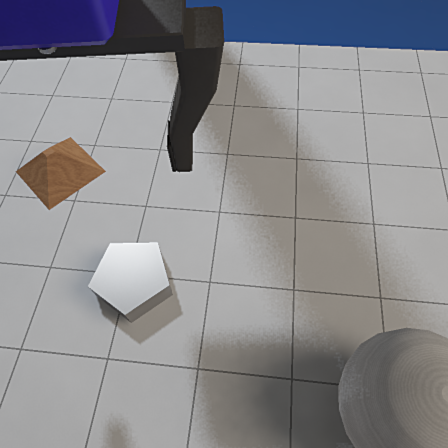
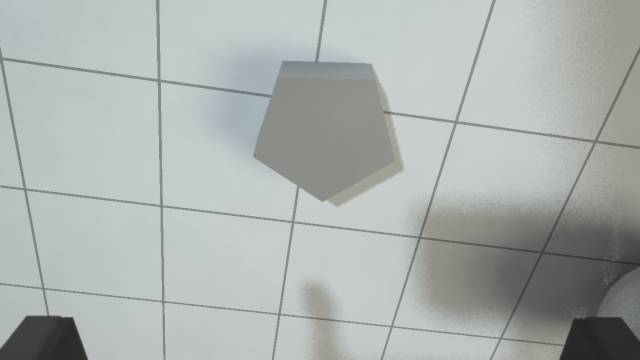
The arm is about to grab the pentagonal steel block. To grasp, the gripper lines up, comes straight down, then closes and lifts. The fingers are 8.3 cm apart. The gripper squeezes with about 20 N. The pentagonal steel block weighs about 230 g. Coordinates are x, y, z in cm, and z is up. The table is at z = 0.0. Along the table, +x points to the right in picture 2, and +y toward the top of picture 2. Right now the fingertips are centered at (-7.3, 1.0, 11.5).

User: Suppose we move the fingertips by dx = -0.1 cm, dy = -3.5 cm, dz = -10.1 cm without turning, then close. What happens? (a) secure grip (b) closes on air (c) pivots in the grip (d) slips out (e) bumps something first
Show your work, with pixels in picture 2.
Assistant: Open fingertips: (211, 195) and (429, 196)
Their height above the table: 1.4 cm
Way in: clear.
The fingers overlap it by 0.3 cm from their tips.
They meet a corner or a slope.
That's too steep for friction to hold.
Answer: d
